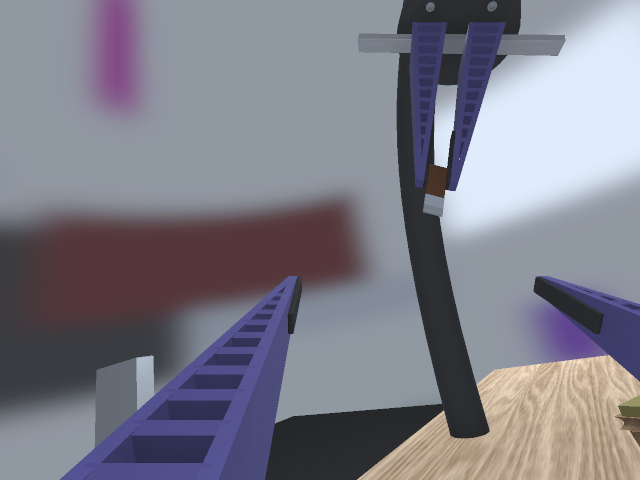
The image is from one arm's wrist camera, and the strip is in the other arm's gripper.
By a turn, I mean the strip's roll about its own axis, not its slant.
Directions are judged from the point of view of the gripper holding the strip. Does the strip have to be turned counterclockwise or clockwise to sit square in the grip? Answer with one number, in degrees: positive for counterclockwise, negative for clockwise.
-14
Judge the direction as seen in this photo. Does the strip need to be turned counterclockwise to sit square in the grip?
Yes
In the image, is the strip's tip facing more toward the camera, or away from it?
Toward
